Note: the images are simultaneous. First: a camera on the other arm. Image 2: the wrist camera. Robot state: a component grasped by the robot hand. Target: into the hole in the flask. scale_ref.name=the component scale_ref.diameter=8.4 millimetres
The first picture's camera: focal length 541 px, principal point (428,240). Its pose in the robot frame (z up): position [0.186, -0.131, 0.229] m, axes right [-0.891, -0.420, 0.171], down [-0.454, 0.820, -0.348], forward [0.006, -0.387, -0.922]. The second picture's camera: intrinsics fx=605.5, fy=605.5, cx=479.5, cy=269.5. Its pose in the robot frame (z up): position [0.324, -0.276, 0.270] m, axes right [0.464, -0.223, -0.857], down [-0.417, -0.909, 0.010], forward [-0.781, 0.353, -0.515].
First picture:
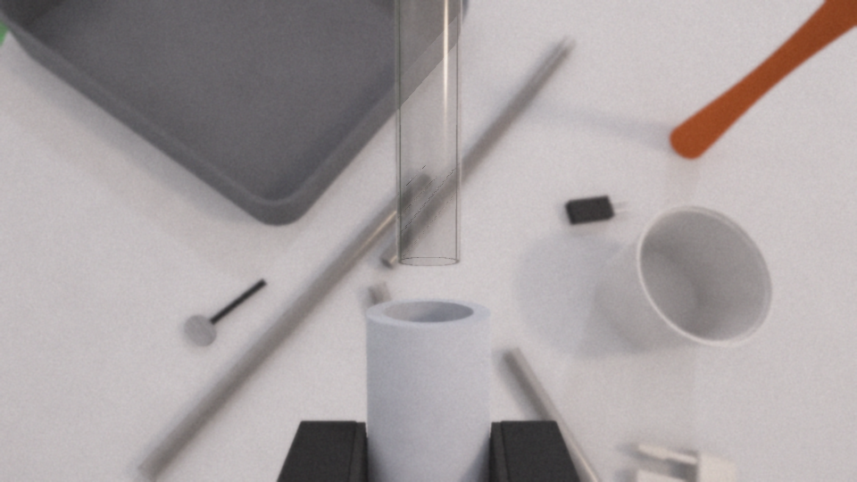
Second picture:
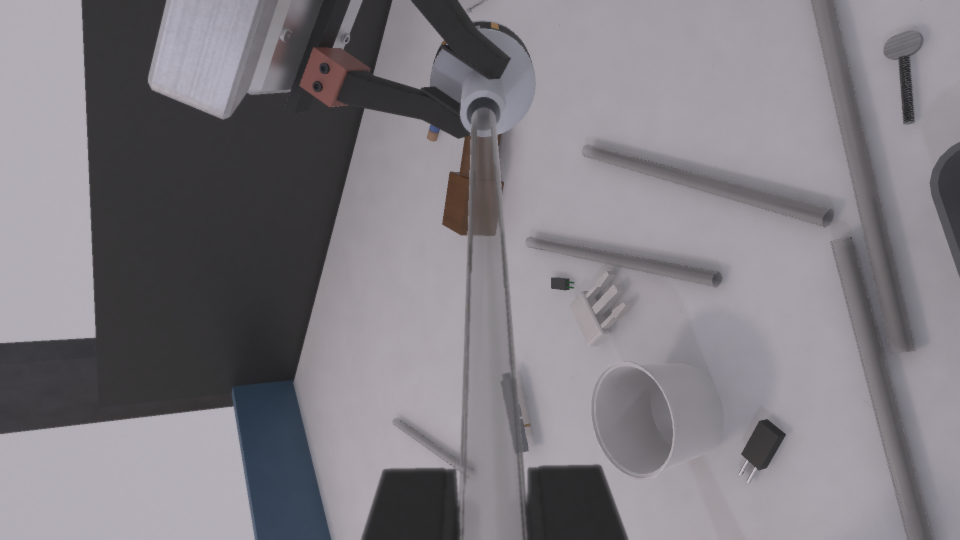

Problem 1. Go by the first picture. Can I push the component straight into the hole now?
Yes. It's lined up and straight, so guide it straight in.
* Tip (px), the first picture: (428,261)
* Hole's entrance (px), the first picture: (428,311)
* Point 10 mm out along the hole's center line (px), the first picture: (428,235)
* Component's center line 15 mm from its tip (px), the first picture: (428,145)
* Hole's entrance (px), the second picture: (483,113)
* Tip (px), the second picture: (483,119)
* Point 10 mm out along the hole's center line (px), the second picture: (483,122)
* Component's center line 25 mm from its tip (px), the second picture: (484,145)
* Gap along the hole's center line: 7 mm
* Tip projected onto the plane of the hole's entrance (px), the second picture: (483,113)
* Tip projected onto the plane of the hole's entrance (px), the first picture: (428,311)
